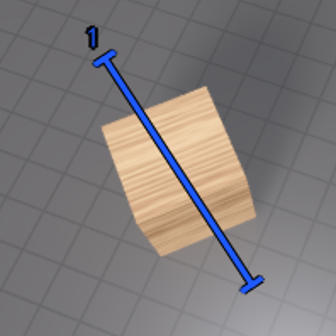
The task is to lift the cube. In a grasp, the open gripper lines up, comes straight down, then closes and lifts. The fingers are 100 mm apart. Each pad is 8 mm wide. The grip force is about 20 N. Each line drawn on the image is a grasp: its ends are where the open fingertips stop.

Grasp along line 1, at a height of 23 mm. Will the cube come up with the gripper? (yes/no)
yes
